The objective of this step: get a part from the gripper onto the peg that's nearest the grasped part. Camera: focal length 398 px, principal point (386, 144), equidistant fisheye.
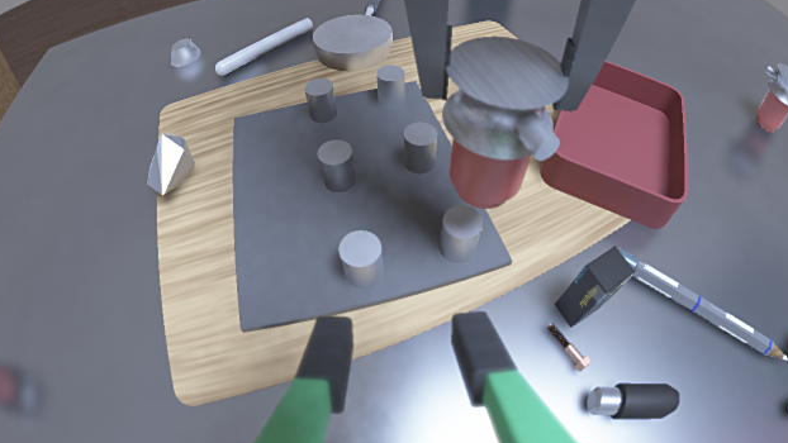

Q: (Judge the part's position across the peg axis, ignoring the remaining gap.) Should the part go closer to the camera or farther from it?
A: Closer
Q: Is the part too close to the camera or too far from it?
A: Too far
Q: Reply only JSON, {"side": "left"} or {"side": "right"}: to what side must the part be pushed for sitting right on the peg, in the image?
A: {"side": "left"}
